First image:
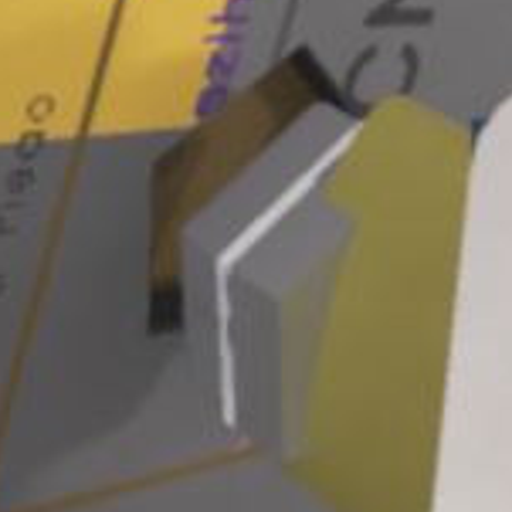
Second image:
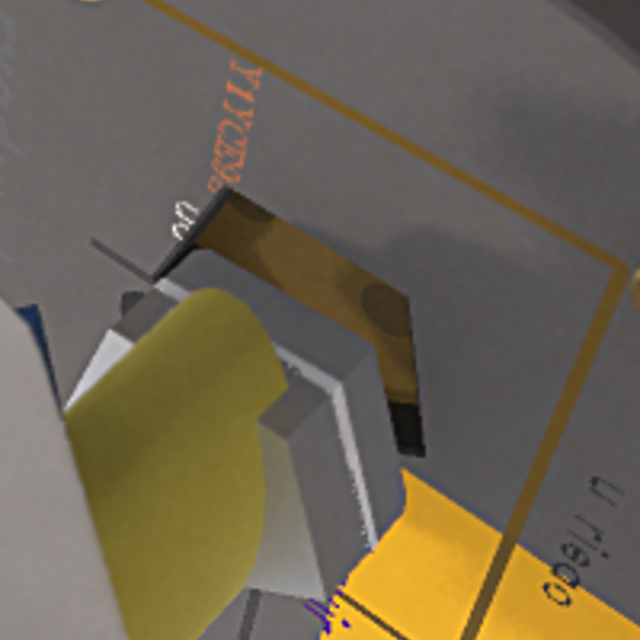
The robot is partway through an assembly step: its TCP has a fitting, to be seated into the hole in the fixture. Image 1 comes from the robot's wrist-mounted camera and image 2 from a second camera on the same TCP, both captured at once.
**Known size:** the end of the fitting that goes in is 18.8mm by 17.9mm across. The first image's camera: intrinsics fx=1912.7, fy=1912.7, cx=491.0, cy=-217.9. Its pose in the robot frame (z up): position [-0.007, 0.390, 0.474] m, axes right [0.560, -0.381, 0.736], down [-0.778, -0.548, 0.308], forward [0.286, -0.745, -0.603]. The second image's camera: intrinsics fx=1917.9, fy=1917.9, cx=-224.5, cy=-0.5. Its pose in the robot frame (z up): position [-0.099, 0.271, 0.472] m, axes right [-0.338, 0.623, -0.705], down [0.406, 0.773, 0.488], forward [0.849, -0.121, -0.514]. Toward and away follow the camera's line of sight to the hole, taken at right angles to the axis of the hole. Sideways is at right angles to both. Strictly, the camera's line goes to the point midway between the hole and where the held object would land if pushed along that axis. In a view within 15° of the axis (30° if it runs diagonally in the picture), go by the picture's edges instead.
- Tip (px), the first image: (280, 245)
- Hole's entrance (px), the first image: (258, 198)
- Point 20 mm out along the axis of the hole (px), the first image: (492, 353)
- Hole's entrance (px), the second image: (290, 330)
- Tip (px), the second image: (278, 381)
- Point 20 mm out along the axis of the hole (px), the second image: (87, 536)
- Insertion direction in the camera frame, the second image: [0.71, -0.49, 0.51]
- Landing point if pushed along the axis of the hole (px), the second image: (319, 338)
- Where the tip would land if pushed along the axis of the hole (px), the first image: (233, 213)
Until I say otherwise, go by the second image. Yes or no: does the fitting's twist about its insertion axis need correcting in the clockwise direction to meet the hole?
Yes
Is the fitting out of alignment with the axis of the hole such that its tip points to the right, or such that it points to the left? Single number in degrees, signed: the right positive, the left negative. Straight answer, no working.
0
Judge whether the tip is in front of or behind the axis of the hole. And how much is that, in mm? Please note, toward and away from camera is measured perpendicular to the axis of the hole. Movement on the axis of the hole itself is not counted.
In front, 1 mm
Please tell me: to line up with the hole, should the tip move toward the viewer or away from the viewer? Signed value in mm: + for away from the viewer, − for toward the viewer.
1
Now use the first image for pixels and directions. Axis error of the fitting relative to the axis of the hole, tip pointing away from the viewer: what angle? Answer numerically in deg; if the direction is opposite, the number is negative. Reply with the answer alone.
0
